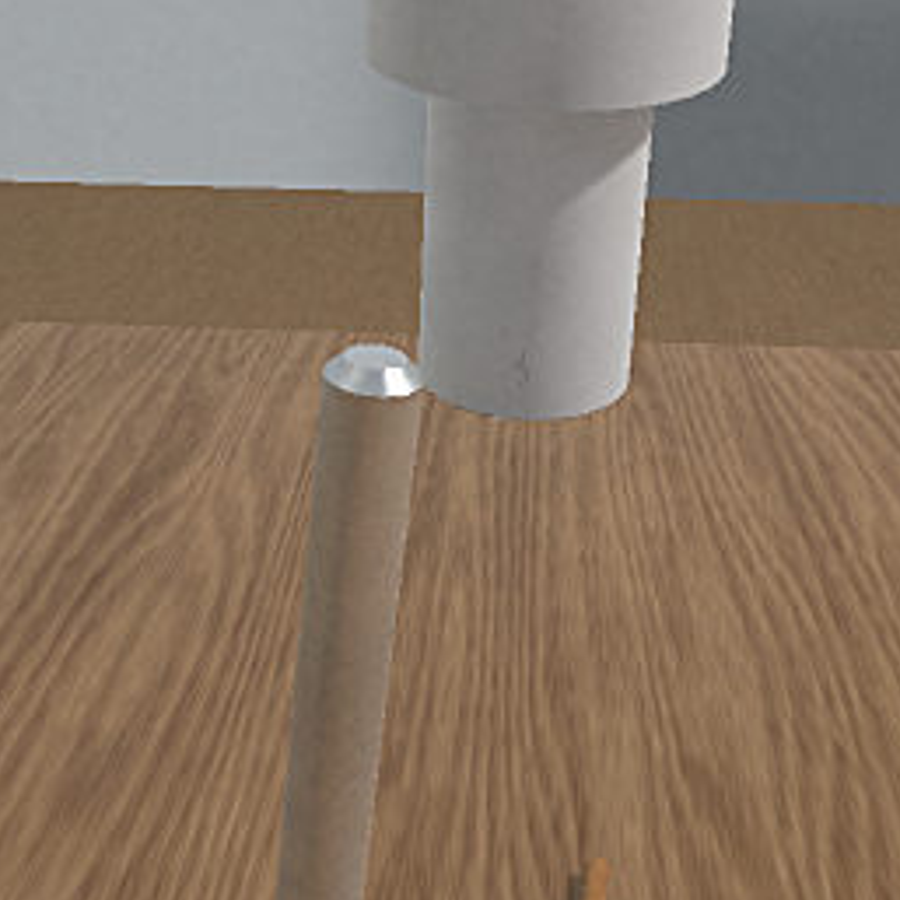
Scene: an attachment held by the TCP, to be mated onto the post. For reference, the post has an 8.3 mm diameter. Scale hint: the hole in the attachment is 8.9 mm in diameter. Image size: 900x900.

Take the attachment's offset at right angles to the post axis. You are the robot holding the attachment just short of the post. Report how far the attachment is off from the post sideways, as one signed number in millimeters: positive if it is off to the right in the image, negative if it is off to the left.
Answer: +10.6 mm

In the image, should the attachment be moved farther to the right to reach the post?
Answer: No

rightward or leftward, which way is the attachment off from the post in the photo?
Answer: rightward

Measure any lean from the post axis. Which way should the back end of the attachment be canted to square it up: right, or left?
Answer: It should be canted right.

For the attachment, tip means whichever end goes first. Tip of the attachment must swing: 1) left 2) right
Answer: 1

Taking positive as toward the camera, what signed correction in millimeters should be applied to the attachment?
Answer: -28.3 mm
